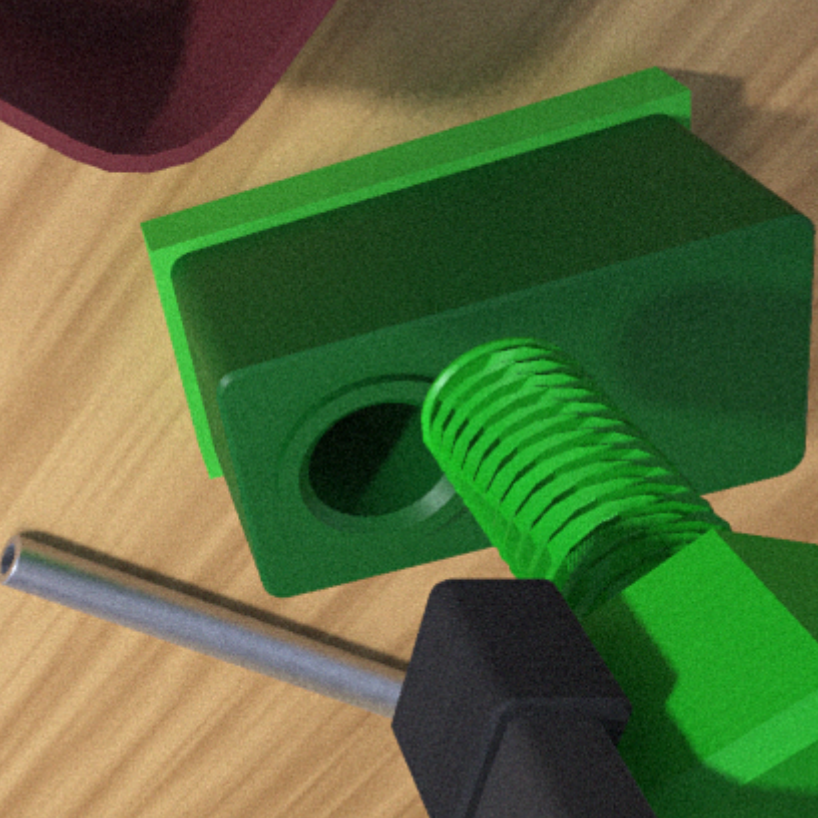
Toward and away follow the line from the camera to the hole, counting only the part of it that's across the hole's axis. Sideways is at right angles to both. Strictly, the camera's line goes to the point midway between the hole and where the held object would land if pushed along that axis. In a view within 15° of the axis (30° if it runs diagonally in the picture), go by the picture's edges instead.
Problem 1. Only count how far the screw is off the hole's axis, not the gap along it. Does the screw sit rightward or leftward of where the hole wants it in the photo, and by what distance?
Rightward, 17.0 mm
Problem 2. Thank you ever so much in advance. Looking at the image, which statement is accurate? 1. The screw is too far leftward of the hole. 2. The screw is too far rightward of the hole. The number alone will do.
2
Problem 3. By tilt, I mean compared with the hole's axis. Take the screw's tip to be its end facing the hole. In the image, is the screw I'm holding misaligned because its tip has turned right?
No
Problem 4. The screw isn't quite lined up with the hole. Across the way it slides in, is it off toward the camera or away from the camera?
toward
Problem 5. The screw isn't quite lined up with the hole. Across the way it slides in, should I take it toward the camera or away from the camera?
away
